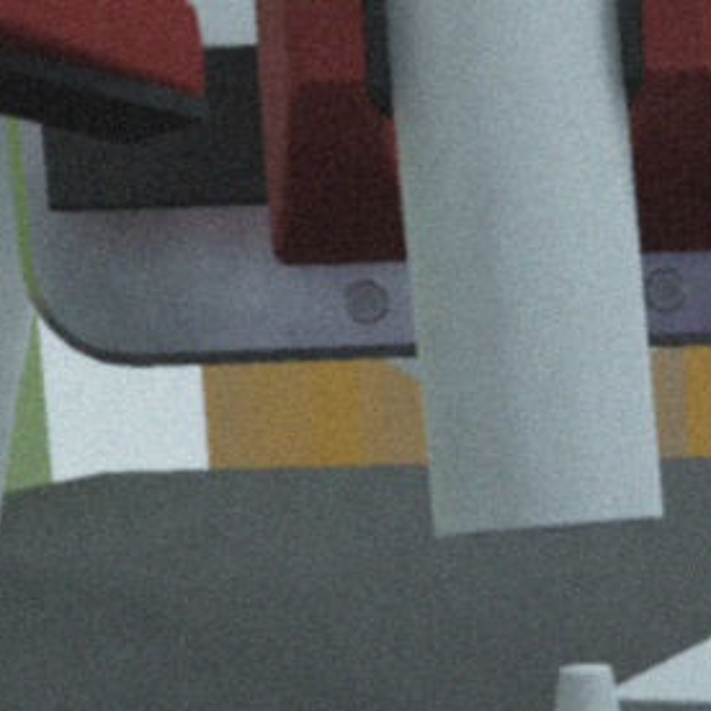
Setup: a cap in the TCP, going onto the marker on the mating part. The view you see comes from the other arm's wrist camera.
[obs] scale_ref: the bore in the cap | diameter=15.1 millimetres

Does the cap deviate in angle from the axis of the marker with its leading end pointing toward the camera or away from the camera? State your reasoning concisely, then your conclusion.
If it were straight, the cap would be seen about 84° from end-on
It's seen about 91° from end-on
Its back end leans 91 - 84 = 7° away from the camera, so its leading end points toward the camera
=> toward
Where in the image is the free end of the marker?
[585, 668]
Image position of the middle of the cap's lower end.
[550, 530]
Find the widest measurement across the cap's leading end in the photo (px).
227 px
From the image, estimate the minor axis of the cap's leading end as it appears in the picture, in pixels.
3 px
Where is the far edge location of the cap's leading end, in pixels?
[551, 531]
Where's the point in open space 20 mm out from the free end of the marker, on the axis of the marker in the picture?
[574, 419]
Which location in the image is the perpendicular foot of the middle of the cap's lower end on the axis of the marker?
[579, 528]
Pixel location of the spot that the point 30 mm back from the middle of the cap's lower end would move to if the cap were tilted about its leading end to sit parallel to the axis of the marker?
[532, 139]
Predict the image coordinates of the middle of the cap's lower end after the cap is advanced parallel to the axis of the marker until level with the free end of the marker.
[556, 671]
